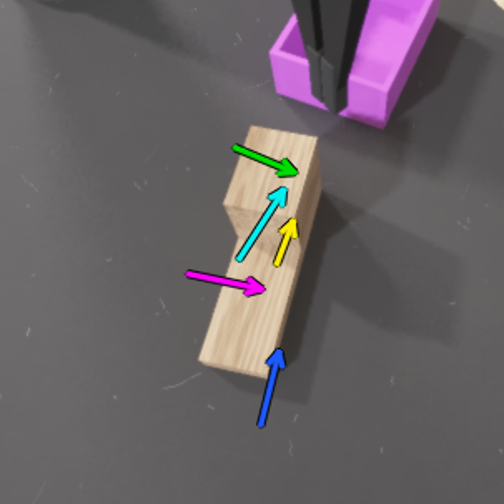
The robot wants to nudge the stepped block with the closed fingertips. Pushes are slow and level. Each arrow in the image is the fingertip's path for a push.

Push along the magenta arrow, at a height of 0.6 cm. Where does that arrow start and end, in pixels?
From [188, 273] to [261, 288]

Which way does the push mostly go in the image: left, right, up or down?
right

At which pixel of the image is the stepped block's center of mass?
[271, 225]

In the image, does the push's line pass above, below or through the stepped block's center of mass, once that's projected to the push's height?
Below it

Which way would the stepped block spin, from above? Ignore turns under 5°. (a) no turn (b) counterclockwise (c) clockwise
b
